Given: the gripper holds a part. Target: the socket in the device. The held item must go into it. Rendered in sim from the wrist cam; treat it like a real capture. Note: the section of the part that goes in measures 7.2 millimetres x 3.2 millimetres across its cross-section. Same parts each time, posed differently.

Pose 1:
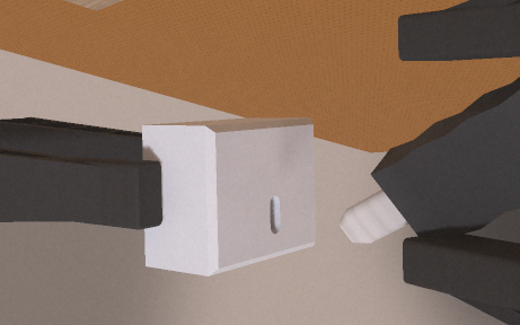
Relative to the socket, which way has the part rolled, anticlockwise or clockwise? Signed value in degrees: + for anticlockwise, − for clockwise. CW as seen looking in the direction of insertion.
+21
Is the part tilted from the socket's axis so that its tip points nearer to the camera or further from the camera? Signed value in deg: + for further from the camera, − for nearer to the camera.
+9
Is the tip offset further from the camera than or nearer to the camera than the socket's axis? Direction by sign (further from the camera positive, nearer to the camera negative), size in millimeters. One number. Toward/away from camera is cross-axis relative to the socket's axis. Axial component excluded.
-4.3
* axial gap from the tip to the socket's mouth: 18.0 mm

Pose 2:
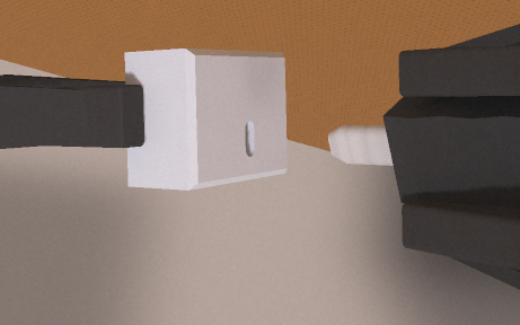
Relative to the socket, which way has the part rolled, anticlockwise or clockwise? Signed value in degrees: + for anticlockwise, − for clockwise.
+22
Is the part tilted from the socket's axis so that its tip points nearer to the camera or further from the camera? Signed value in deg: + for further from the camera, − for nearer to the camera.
+3
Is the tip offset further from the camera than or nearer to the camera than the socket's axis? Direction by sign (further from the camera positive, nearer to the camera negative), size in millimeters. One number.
-11.7
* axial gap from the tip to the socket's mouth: 24.5 mm

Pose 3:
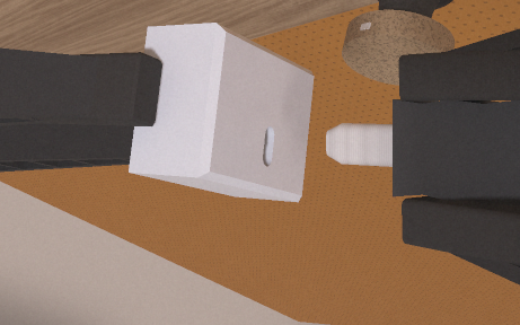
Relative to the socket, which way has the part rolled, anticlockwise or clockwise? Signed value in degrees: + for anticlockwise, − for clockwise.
+13
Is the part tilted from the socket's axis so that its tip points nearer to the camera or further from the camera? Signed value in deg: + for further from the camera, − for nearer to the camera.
0
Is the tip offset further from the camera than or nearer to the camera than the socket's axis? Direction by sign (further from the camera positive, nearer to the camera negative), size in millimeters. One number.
-0.6
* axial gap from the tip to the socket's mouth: 12.4 mm

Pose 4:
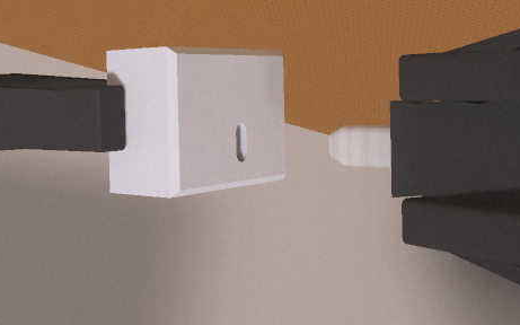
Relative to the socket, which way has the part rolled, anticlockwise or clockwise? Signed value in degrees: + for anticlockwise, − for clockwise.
0
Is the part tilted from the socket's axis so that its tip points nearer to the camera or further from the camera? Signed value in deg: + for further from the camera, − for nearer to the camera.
0
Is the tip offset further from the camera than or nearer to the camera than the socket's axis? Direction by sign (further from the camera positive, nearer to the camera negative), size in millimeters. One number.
0.0
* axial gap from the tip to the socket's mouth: 19.9 mm

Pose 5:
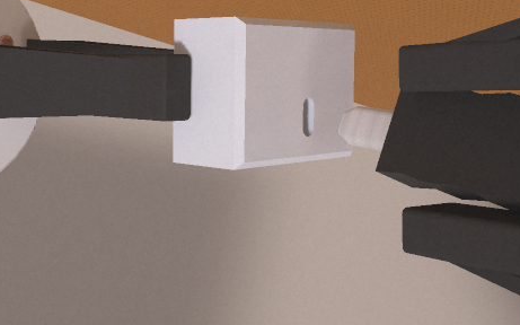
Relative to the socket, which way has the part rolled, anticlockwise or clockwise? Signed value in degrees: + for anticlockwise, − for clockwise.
-19
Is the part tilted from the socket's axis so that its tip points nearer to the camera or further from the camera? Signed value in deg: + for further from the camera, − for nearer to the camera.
+7
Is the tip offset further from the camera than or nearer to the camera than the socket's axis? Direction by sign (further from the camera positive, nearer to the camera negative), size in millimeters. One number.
-2.6
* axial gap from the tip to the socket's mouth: 9.7 mm

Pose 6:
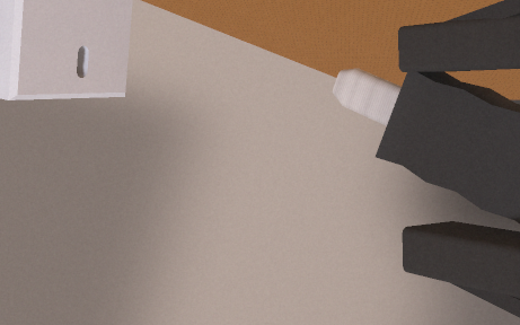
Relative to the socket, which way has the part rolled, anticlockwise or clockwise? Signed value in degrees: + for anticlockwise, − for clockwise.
0
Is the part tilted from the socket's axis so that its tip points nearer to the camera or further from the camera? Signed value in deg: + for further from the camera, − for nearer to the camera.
-1
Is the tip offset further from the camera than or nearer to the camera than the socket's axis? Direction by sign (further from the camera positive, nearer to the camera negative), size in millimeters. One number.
-1.8
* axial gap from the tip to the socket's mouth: 67.5 mm

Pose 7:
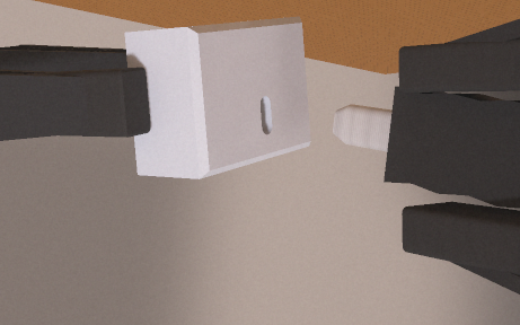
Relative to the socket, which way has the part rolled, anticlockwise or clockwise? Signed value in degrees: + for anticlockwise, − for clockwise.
-7
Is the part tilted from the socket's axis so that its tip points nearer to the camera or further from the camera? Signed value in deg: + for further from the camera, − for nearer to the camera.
+4
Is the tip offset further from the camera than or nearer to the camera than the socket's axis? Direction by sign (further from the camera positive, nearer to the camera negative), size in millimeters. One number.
-0.7
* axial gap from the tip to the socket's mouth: 15.6 mm

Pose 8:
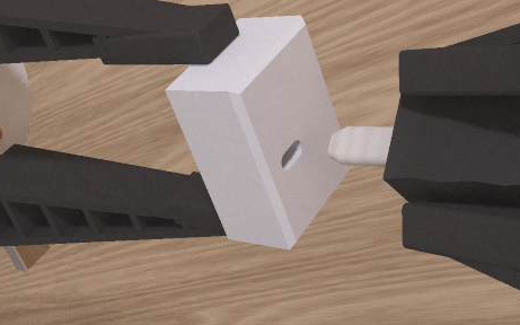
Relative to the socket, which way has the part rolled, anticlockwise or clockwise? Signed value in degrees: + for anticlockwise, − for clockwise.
+30
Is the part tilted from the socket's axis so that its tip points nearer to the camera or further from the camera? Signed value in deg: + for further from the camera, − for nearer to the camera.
-1
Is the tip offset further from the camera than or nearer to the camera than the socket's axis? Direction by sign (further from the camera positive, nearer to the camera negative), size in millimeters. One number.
-4.3
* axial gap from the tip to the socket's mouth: 11.2 mm
